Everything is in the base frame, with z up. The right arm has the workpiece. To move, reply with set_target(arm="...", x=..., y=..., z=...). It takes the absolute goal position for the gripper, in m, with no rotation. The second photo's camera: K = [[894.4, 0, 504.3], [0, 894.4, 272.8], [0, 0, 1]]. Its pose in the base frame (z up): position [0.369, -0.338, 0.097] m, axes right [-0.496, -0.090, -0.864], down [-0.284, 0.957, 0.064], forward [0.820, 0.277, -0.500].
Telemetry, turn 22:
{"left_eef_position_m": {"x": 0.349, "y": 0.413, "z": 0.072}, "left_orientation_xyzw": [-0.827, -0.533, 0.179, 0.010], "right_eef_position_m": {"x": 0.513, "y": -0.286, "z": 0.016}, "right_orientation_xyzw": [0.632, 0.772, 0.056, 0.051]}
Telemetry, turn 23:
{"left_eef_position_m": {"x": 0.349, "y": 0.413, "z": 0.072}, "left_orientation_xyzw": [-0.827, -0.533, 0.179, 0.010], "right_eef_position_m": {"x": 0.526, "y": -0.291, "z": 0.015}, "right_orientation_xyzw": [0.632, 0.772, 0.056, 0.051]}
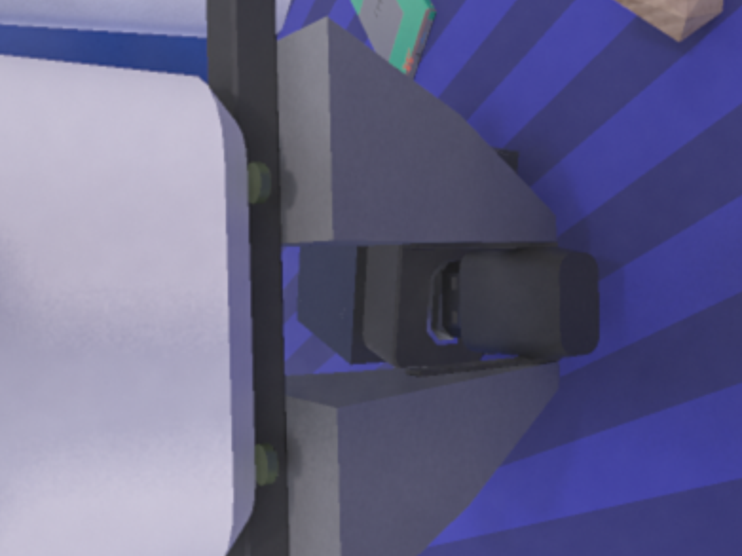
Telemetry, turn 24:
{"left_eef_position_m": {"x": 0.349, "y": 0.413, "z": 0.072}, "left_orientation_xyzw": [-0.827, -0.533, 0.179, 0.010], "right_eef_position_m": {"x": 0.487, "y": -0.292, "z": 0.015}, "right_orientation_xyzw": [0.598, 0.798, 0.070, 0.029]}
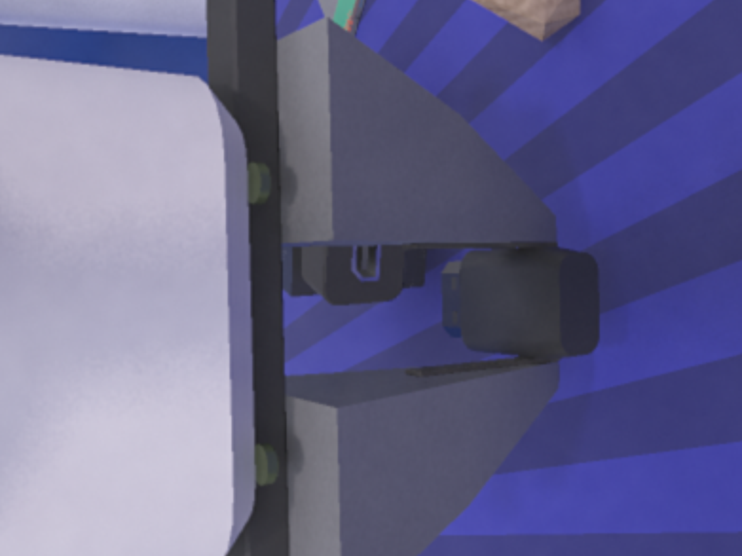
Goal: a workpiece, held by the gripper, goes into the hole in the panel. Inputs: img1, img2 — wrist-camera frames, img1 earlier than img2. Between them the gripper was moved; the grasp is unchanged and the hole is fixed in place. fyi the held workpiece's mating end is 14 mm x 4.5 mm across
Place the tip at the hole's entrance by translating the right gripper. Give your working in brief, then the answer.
Now at {"x": 0.487, "y": -0.292, "z": 0.015}
Move by {"x": 0.042, "y": 0.001, "z": 0.000}
x: 0.487 + 0.042 = 0.529
y: -0.292 + 0.001 = -0.291
z: 0.015 + 0.000 = 0.015
=> set_target(arm="right", x=0.529, y=-0.291, z=0.015)

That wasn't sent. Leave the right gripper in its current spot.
set_target(arm="right", x=0.487, y=-0.292, z=0.015)

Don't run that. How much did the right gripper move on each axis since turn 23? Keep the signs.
{"x": -0.039, "y": -0.001, "z": 0.000}
